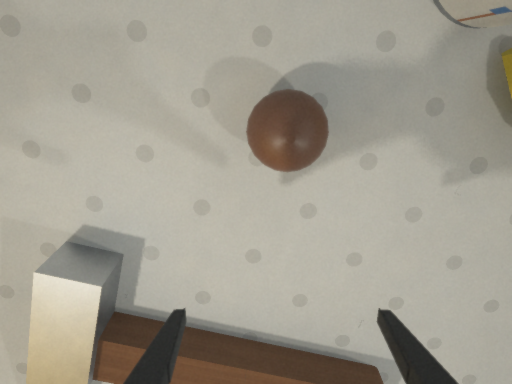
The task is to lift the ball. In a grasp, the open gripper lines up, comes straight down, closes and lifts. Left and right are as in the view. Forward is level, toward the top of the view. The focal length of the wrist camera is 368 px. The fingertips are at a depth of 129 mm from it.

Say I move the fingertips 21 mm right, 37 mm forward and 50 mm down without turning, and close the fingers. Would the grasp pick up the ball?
No.

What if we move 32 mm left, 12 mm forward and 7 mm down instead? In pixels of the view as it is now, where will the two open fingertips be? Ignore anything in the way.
(99, 273) and (286, 274)

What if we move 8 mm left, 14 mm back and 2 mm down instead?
(167, 342) and (350, 342)

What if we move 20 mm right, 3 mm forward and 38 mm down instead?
(246, 253) and (396, 253)

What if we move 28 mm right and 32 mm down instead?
(263, 265) and (418, 266)
